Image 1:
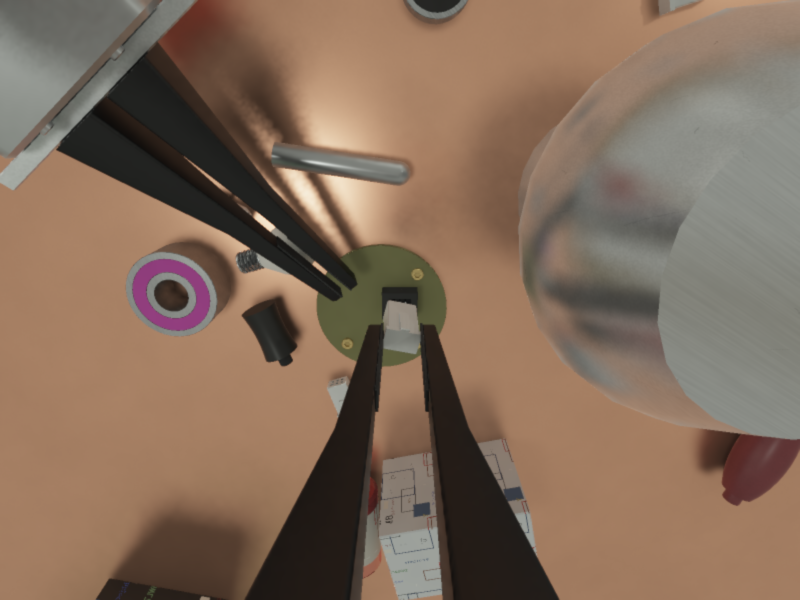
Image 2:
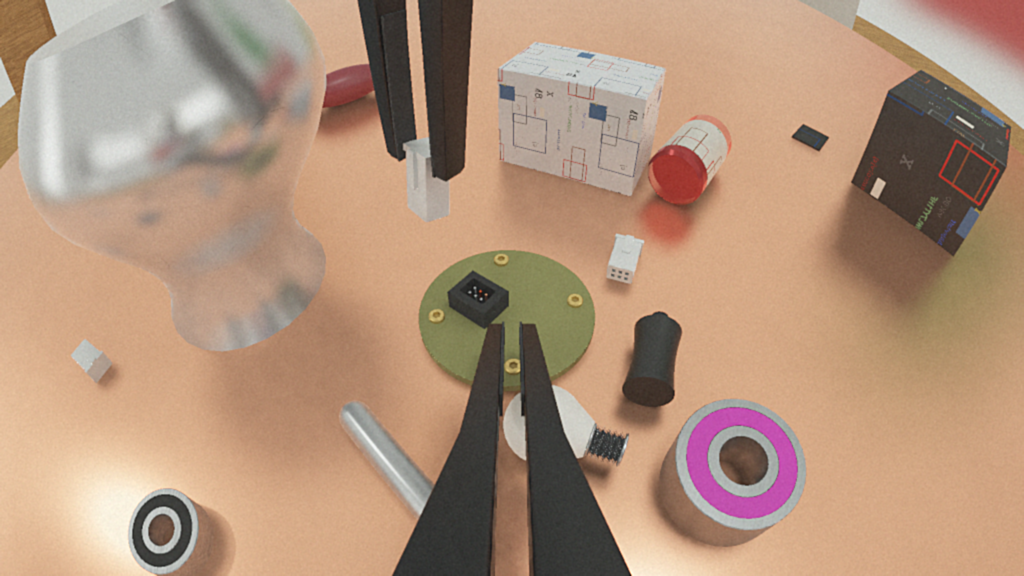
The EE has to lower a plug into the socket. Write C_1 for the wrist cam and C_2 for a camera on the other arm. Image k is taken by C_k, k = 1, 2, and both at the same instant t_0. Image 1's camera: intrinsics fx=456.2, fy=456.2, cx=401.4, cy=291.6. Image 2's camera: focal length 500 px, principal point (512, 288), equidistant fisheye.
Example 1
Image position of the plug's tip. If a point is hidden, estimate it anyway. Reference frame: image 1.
(399, 311)
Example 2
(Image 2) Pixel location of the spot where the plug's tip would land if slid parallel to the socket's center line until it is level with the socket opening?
(445, 319)
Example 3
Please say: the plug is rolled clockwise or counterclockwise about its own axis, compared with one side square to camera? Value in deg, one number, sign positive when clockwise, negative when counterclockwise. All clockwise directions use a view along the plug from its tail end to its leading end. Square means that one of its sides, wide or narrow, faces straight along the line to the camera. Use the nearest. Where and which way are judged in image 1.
17
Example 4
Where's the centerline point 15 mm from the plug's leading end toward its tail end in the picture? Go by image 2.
(427, 166)
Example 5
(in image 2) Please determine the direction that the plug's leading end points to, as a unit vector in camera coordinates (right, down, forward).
[-0.07, 0.79, 0.61]
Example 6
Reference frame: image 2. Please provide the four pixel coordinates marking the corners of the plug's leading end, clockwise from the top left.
(406, 207), (430, 199), (450, 215), (426, 223)
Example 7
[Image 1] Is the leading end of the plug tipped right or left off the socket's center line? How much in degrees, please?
2° left
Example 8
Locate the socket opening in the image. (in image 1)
(399, 306)
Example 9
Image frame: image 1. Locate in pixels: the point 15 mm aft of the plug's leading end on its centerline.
(401, 331)
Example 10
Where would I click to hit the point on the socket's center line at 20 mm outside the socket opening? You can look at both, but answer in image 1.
(399, 321)
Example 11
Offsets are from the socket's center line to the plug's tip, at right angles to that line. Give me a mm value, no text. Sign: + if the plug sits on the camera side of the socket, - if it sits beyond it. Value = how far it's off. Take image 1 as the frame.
19
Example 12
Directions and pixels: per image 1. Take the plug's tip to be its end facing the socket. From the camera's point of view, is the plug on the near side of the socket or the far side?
The near side.
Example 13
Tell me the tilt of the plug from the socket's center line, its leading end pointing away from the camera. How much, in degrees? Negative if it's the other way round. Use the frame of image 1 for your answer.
-10
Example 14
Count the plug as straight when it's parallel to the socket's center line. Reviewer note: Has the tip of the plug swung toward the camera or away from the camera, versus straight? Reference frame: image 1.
The tip has swung 10° toward the camera.
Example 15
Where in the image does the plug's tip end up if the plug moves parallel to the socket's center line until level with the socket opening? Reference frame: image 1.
(400, 272)
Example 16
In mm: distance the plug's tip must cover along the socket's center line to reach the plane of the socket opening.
52 mm
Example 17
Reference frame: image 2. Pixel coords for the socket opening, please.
(477, 290)
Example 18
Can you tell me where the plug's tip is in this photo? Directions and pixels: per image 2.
(428, 211)
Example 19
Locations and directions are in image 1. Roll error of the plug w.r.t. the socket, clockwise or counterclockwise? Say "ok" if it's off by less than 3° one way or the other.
Clockwise
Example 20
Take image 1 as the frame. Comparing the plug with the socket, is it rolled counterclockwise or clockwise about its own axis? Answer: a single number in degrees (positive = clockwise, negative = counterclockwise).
14
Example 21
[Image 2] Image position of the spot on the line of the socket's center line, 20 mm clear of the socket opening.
(474, 254)
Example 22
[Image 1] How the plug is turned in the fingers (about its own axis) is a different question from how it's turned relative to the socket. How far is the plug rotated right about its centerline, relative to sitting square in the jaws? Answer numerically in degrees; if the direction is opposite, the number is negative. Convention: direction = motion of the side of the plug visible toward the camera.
14
